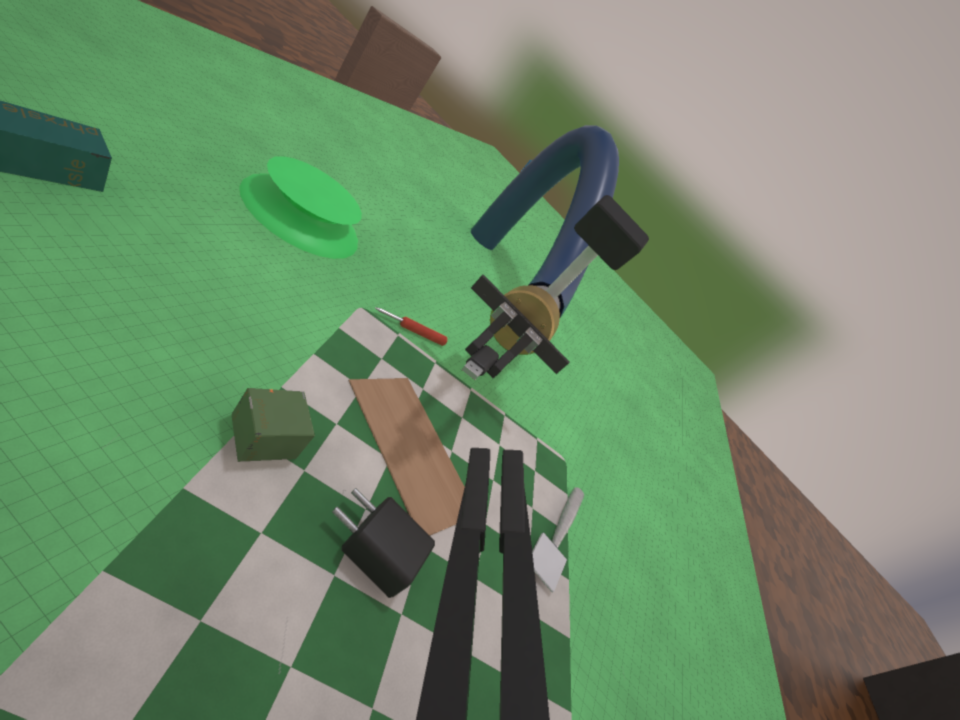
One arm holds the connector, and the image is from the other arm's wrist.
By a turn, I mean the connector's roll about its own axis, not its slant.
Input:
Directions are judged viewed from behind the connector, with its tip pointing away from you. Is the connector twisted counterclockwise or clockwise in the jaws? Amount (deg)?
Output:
clockwise, 8°

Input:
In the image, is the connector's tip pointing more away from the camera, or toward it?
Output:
toward

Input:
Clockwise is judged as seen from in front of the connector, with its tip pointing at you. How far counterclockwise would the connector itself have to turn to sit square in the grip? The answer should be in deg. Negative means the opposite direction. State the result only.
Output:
-8

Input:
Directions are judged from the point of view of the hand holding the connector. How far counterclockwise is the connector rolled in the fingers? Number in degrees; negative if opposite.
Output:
-8
